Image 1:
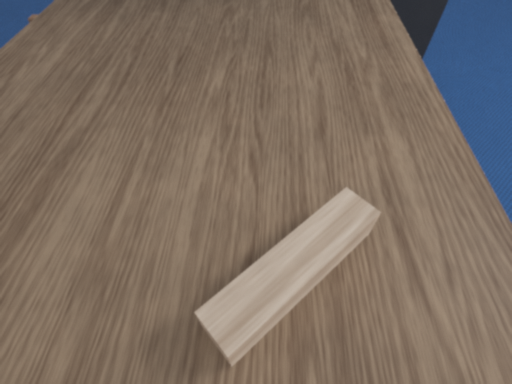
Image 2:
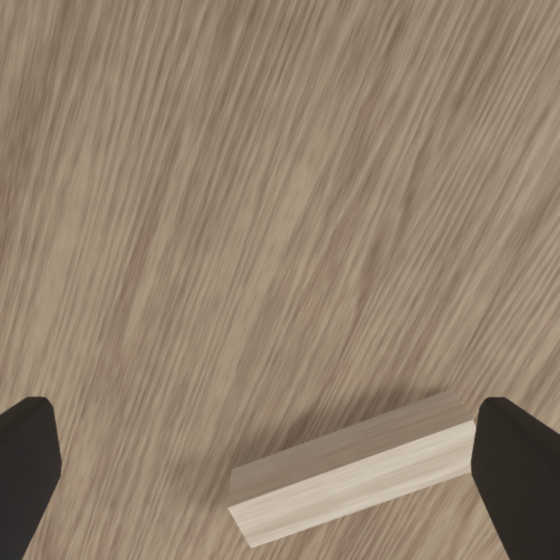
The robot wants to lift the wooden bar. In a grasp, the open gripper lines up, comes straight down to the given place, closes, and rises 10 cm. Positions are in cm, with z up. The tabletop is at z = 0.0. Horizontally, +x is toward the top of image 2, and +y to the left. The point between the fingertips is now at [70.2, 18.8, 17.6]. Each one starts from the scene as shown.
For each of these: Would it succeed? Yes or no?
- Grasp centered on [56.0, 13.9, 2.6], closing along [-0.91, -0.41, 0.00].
Yes
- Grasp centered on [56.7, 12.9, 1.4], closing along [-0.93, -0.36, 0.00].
Yes
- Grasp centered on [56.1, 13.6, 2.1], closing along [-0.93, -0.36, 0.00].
Yes
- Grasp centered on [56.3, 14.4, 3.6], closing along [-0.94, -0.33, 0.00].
No
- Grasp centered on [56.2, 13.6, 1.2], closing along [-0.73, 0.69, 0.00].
No
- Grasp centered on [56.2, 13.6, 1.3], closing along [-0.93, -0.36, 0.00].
Yes
